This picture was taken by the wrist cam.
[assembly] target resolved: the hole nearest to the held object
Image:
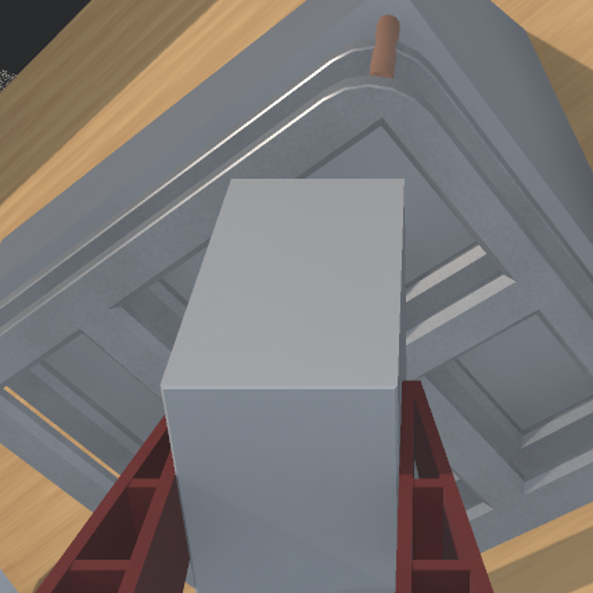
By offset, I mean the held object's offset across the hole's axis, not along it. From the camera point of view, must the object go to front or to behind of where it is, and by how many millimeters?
To behind, 8.0 mm
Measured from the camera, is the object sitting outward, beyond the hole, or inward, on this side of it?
Inward
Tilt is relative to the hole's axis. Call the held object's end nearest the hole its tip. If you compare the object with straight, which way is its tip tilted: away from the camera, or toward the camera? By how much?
Away from the camera, 6.2 degrees
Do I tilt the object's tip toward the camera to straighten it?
Yes.
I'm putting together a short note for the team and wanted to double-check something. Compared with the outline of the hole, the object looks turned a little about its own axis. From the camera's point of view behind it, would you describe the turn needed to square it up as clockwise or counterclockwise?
Counterclockwise
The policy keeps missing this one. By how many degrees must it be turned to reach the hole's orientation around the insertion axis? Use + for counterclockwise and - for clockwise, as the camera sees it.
36.7°
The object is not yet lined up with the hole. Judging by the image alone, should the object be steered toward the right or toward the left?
Toward the right
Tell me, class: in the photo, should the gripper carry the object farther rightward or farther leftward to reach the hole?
It should carry it farther rightward.
